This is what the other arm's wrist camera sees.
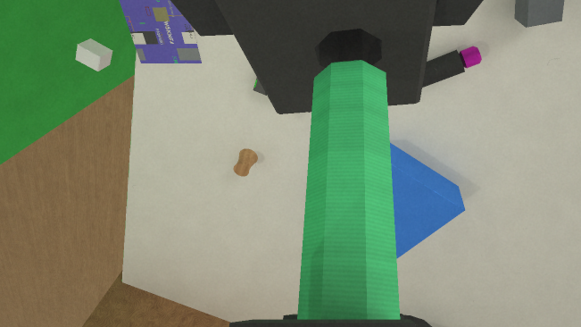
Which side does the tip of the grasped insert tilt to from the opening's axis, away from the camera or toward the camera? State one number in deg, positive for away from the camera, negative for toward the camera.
+1

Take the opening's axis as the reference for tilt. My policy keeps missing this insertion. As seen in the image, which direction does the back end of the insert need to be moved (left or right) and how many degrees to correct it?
Right, 2 degrees

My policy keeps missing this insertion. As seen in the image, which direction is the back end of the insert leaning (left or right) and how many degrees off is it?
Left, 2 degrees

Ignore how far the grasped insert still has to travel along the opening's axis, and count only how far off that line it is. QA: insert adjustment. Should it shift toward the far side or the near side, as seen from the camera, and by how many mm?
Far side, 2 mm

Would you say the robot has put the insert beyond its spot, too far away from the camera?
No

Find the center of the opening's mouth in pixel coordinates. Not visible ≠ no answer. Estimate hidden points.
[348, 53]

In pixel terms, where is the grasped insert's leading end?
[350, 80]

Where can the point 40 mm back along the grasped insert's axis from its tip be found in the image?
[349, 299]

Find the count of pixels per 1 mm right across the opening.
4.6

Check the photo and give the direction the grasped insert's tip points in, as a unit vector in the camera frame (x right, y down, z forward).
[0.06, -0.87, 0.49]

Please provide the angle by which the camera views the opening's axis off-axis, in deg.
50°

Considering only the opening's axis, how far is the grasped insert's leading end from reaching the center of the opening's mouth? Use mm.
8 mm

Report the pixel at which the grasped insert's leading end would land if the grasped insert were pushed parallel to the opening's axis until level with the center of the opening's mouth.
[349, 48]

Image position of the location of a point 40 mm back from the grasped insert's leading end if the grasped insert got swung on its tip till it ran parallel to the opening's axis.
[359, 300]
